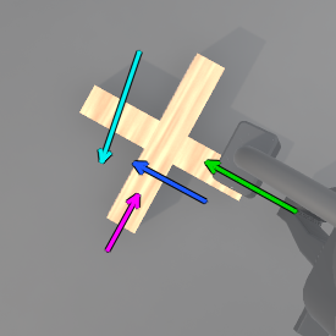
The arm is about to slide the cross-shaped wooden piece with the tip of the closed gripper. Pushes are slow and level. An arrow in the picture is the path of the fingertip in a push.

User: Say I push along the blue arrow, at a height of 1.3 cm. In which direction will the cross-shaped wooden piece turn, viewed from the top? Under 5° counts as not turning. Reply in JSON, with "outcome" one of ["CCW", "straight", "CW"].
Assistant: {"outcome": "CW"}
